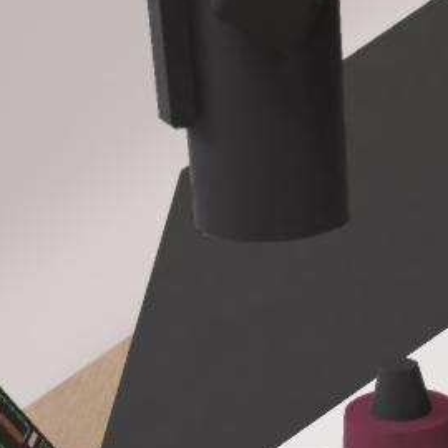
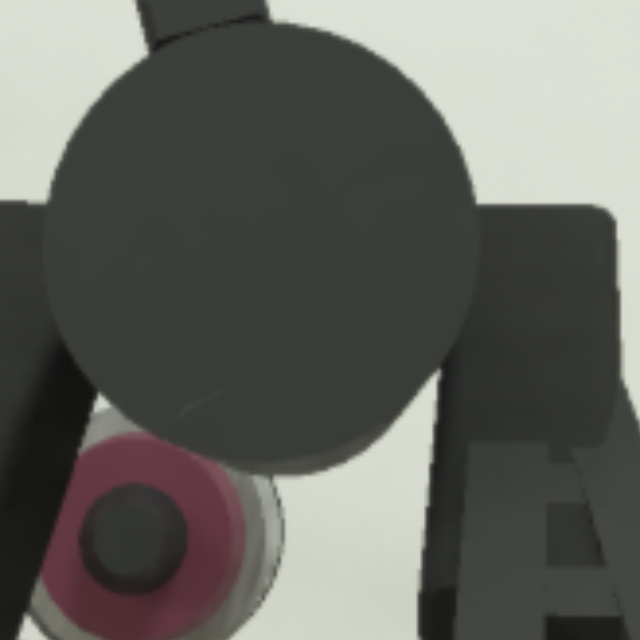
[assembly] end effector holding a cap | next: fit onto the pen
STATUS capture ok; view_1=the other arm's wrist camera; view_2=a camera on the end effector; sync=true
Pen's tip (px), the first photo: (399, 364)
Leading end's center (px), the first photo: (273, 222)
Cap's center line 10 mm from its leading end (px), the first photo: (267, 129)
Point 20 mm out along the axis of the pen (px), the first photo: (392, 177)
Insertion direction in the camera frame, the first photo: [0.00, 0.94, 0.33]
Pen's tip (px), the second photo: (127, 540)
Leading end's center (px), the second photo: (284, 329)
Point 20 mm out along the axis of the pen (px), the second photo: (102, 544)
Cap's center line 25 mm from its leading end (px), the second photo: (276, 297)
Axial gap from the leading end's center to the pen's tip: 13.7 mm
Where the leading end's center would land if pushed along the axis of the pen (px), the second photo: (287, 343)
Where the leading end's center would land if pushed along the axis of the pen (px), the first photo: (282, 343)

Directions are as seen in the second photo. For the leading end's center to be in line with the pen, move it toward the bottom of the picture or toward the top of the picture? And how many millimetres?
11.6 mm down
